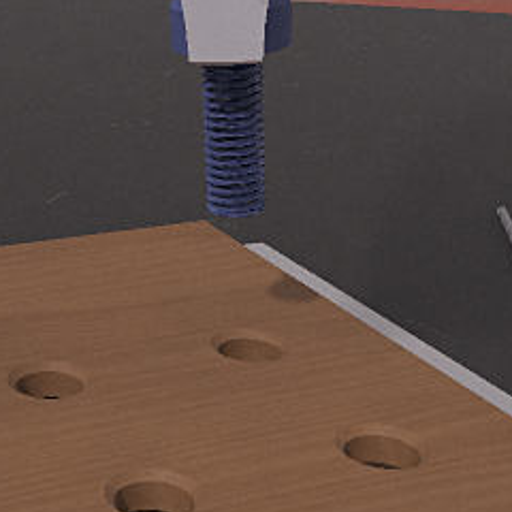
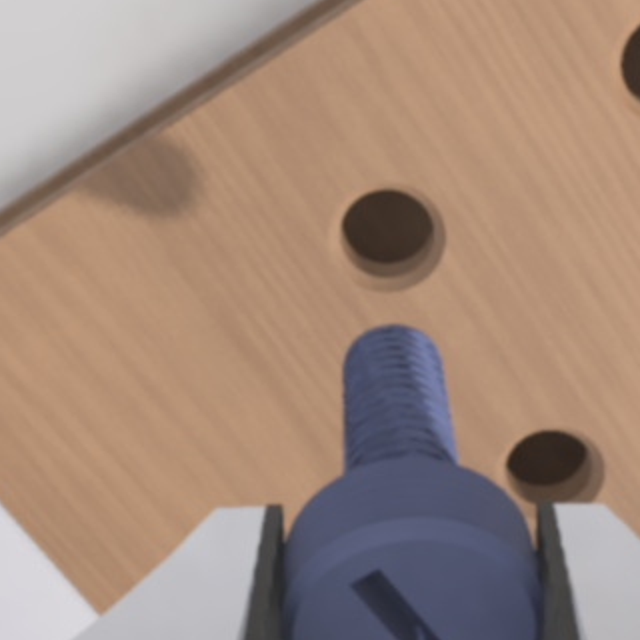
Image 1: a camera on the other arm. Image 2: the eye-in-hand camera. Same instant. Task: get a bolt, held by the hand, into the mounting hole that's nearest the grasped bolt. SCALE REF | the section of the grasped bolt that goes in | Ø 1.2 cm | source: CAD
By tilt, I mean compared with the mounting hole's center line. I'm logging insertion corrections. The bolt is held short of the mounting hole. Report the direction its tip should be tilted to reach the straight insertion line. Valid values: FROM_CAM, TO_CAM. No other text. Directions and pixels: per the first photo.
TO_CAM
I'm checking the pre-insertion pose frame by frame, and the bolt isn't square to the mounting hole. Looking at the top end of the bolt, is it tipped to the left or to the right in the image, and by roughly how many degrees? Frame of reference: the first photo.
To the left, about 5°
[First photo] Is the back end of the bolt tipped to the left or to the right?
left
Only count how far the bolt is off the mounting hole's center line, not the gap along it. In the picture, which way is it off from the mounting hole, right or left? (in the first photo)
left
